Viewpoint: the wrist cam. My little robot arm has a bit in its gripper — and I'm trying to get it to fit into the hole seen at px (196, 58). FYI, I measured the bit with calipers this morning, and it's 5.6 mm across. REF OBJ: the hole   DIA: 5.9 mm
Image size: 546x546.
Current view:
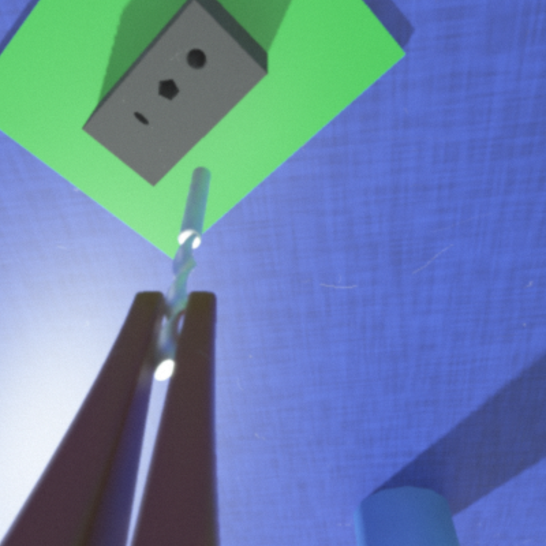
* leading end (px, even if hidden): [201, 174]
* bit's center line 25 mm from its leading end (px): [193, 218]
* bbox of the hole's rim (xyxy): [187, 48, 206, 67]
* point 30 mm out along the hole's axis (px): [186, 91]
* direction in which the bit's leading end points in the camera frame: [0.00, -0.60, 0.80]
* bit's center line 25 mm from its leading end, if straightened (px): [193, 218]
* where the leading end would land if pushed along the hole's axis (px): [209, 135]
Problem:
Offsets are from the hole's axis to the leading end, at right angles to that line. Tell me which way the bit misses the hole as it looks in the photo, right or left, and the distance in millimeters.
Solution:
Right, 10 millimeters
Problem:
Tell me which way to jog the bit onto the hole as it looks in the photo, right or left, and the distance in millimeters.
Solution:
Left, 10 millimeters
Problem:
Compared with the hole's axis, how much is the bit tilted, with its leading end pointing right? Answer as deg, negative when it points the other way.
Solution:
0.0
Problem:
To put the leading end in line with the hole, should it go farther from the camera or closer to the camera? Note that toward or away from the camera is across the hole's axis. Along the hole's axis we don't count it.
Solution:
closer
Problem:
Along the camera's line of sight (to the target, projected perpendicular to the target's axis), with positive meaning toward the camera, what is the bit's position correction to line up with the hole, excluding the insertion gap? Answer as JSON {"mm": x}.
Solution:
{"mm": 24}
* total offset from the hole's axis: 25 mm
